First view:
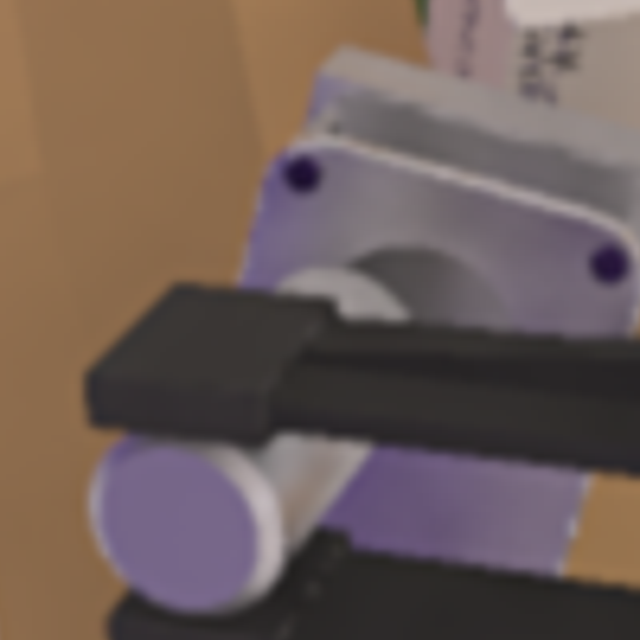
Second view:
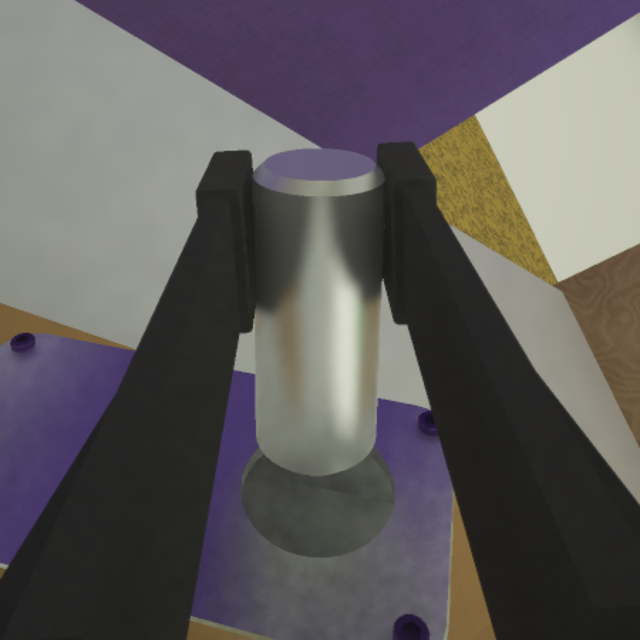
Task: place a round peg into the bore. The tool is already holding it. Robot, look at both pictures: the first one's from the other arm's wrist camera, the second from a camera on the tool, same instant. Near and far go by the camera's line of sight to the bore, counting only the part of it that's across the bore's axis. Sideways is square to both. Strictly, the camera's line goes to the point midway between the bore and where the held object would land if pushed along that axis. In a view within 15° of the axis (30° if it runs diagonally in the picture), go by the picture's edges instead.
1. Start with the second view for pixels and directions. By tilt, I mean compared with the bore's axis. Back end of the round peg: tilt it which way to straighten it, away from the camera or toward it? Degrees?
Toward the camera, 6°
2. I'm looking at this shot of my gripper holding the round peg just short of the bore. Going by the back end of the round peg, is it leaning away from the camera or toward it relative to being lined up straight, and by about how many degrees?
Away from the camera, 6°
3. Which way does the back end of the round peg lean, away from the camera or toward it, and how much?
Away from the camera, 6 degrees.
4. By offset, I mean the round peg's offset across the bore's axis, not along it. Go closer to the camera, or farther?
Closer.
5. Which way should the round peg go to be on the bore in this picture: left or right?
right
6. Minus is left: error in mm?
-1 mm
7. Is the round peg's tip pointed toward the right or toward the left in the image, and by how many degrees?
Toward the right, 2°
